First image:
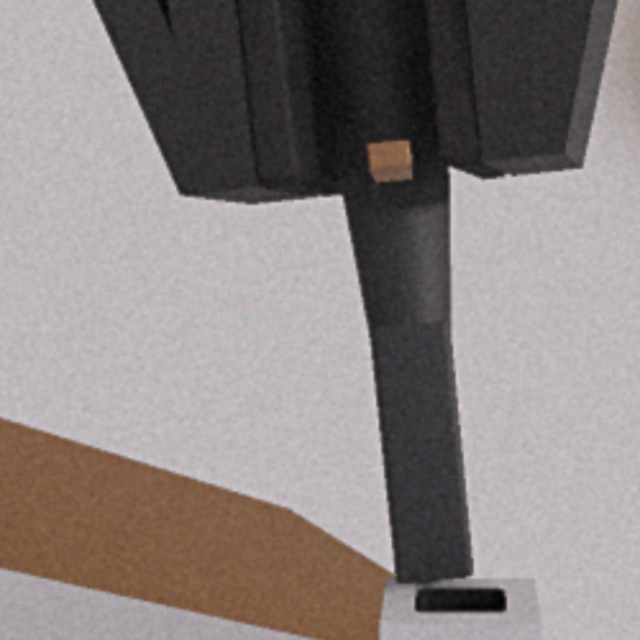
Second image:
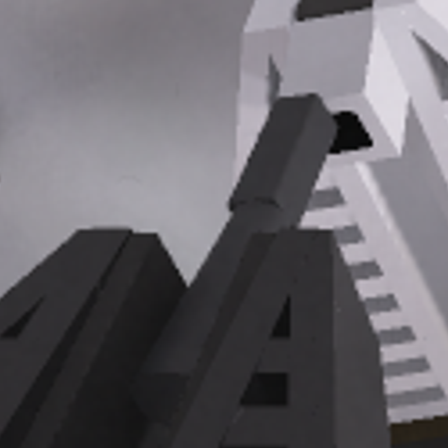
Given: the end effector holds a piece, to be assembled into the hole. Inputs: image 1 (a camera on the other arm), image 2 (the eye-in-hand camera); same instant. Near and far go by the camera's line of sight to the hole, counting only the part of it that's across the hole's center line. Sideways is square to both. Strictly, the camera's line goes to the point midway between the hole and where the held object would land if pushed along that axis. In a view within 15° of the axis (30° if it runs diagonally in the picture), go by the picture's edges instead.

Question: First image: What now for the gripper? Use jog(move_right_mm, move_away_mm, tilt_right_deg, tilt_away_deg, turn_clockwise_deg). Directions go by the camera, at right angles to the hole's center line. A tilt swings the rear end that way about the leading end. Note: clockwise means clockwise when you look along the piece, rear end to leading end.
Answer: jog(1.5, -3.6, 5, -5, 1)
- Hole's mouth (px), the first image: [460, 600]
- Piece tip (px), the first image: [435, 574]
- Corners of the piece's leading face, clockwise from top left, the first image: [397, 571], [472, 563], [474, 577], [395, 585]
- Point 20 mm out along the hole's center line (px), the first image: [460, 242]
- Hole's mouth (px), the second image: [339, 132]
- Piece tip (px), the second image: [307, 113]
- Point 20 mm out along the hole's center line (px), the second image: [312, 290]
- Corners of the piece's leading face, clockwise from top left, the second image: [273, 97], [318, 91], [340, 128], [296, 134]
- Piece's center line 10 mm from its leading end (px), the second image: [277, 183]
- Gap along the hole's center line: 1 mm
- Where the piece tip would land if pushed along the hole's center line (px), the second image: [307, 109]
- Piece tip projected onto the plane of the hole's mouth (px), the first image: [435, 582]
